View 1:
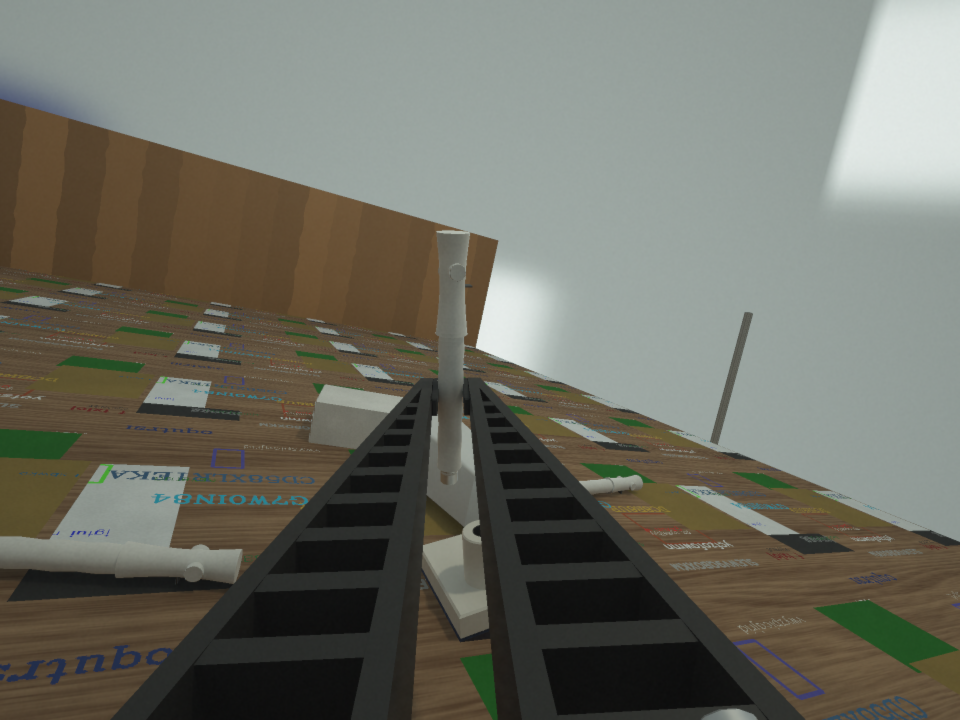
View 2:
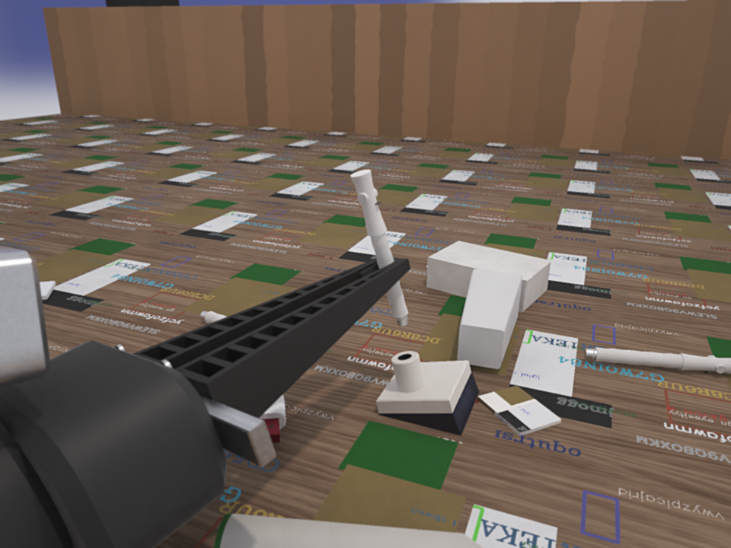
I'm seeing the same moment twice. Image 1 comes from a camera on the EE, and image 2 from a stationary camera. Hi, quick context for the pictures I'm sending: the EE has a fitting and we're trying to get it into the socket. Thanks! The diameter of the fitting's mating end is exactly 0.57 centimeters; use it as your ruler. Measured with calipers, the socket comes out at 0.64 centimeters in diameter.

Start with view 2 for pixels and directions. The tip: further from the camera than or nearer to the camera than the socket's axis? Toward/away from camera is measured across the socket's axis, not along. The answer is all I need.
Further
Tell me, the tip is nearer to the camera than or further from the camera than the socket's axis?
Further
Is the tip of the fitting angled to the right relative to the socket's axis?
Yes
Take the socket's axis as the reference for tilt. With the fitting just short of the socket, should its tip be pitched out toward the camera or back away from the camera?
Out toward the camera
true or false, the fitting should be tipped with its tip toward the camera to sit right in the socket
true
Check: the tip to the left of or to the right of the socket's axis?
Right
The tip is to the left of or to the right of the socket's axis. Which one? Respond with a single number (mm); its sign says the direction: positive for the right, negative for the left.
+3.1
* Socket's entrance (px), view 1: (483, 530)
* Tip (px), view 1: (449, 480)
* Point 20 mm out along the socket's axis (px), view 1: (481, 469)
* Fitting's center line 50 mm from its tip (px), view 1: (451, 331)
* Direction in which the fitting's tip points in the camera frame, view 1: [-0.04, 0.94, 0.33]
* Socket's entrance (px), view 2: (404, 356)
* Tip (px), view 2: (403, 323)
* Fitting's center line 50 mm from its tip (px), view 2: (377, 231)
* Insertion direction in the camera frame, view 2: [0.24, 0.94, 0.26]
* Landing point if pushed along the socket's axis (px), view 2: (407, 341)
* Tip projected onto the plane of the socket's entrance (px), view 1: (450, 508)
